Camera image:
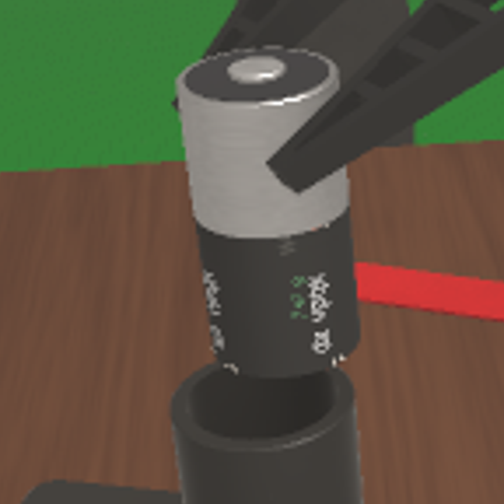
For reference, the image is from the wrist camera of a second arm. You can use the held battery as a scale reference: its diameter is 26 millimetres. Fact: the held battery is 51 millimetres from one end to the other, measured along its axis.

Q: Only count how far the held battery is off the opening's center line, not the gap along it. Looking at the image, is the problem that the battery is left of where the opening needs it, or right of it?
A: It's right of it.
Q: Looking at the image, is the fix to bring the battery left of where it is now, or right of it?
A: The fix is to bring it left.
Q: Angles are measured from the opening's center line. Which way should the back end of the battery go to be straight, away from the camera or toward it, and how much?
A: Toward the camera, 2 degrees.
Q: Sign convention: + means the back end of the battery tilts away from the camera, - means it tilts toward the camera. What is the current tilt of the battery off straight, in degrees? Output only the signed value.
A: +2
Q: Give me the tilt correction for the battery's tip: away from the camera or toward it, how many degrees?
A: Away from the camera, 2°
